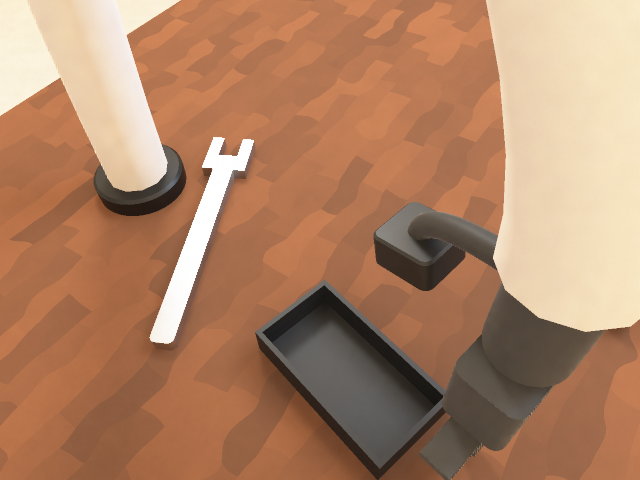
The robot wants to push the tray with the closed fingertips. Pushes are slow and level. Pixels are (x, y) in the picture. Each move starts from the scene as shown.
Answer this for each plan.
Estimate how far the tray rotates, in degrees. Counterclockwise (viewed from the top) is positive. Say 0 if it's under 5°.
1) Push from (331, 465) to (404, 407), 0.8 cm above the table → 38
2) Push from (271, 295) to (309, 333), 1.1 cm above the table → 0
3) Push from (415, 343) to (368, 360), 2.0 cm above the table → 0
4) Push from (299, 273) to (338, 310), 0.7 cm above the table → -7
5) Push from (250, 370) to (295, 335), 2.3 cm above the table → -18
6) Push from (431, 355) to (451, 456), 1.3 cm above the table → -16
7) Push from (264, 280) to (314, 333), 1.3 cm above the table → 0
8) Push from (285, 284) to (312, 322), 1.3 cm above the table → 0
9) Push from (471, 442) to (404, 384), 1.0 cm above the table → 9
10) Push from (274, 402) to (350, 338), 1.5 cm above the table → -37
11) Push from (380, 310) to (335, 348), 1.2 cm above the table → 23
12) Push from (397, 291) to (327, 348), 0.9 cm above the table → 28
